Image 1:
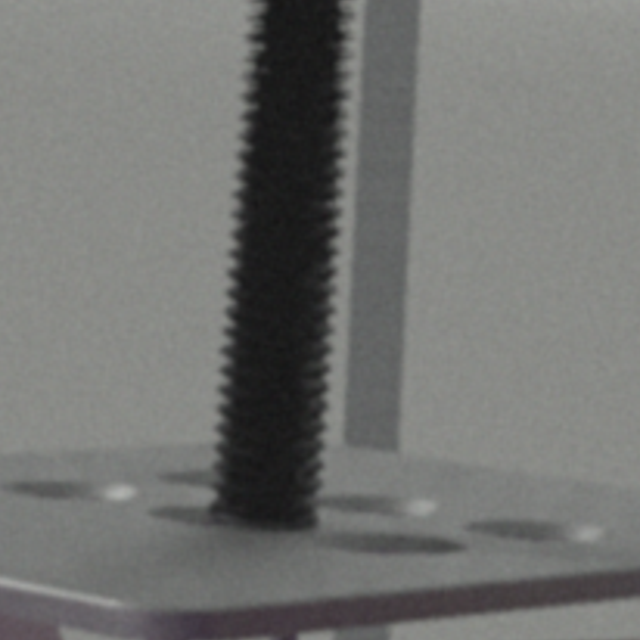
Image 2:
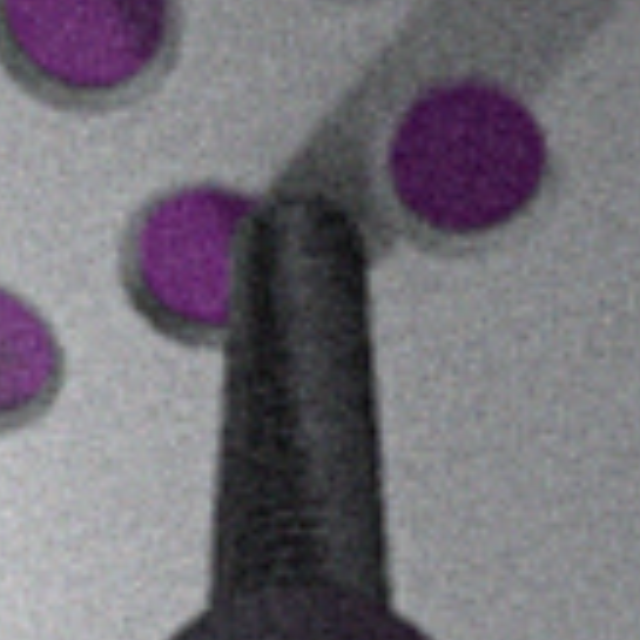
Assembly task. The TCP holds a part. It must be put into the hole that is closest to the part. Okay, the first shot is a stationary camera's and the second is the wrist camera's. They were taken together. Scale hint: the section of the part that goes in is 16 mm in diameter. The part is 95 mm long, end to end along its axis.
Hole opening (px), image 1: [222, 515]
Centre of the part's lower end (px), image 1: [264, 521]
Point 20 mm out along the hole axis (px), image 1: [229, 372]
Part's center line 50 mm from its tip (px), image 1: [290, 157]
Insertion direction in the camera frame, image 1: [-0.05, 1.00, 0.06]
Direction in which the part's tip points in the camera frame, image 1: [-0.07, 0.99, 0.11]
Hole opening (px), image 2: [211, 268]
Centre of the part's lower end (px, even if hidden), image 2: [299, 255]
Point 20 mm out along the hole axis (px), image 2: [191, 354]
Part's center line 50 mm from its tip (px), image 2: [299, 500]
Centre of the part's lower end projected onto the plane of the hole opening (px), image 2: [299, 252]
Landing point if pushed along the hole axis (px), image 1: [263, 525]
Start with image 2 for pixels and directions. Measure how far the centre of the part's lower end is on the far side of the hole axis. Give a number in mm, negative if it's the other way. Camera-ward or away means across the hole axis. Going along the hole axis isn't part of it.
-4.0
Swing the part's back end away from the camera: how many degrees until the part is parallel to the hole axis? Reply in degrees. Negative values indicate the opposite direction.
1
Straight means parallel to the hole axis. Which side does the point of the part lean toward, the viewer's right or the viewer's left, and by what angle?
The viewer's left, 4°
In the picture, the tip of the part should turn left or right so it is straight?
right
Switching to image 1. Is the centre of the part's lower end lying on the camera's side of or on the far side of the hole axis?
Camera's side
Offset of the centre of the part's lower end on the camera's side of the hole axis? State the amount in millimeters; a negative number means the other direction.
8.6
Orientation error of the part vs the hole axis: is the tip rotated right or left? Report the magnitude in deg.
Left, 1°
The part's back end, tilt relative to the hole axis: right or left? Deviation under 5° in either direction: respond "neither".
neither
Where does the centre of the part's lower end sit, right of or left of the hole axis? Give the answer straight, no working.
Right
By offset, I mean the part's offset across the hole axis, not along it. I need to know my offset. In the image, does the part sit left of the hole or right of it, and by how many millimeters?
Right of it, 5.7 mm
